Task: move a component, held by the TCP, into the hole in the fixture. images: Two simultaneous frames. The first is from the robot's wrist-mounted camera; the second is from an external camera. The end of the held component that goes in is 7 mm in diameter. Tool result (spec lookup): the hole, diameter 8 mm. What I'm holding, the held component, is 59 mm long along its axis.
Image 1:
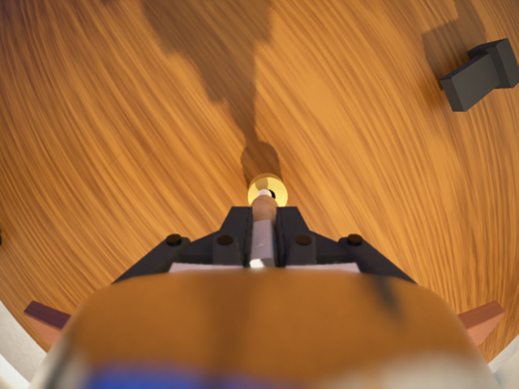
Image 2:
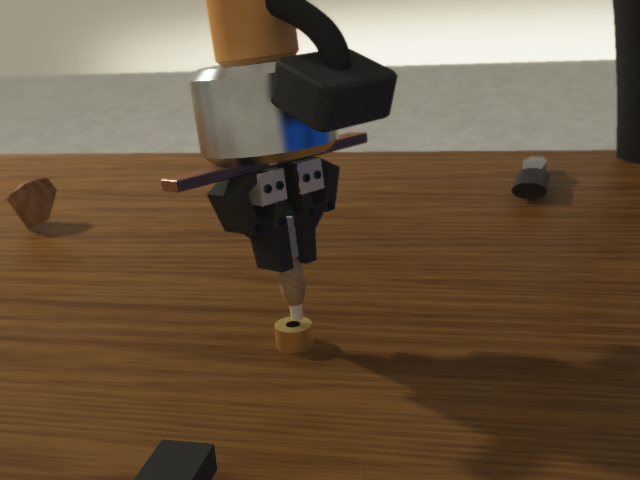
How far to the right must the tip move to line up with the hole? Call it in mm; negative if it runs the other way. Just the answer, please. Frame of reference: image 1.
1.7
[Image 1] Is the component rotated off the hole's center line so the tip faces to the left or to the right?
Right
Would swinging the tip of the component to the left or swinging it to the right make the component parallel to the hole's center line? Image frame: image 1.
Left
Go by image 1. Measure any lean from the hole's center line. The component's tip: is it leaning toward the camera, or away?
toward
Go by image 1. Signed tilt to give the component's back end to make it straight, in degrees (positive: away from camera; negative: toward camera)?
-7°
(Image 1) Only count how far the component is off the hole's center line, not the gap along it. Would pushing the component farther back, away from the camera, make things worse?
No
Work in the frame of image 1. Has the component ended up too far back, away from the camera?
No
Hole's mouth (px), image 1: [267, 196]
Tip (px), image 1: [264, 195]
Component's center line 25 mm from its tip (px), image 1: [264, 218]
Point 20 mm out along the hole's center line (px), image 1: [269, 209]
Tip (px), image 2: [297, 318]
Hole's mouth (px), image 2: [293, 324]
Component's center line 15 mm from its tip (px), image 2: [293, 293]
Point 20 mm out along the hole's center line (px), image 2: [290, 291]
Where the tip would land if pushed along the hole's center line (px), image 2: [297, 323]
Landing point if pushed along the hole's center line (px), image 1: [264, 193]
